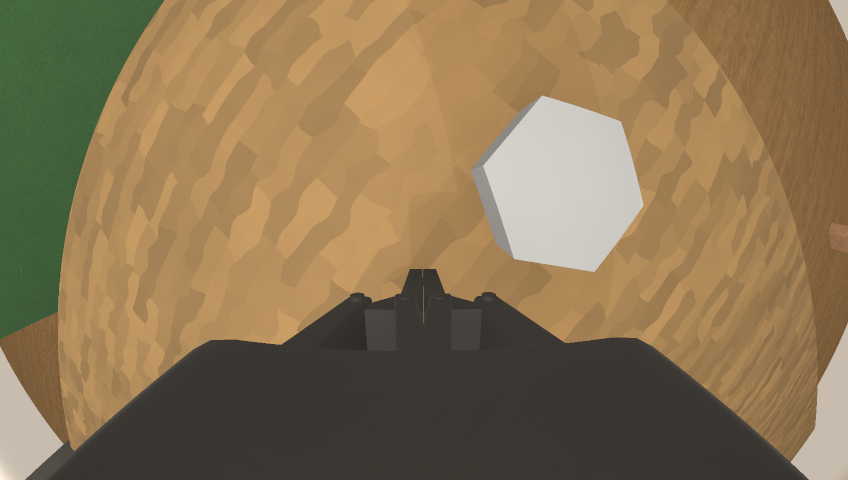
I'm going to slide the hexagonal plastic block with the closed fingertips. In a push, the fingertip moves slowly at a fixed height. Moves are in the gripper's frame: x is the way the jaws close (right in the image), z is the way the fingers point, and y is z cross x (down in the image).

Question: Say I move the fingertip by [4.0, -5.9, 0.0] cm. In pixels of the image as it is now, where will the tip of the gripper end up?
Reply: [514, 158]

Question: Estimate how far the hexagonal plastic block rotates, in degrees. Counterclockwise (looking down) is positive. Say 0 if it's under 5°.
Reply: -25

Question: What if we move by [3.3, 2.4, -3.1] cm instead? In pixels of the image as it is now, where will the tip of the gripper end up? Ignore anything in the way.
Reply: [508, 373]

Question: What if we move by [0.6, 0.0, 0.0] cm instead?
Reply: [435, 292]
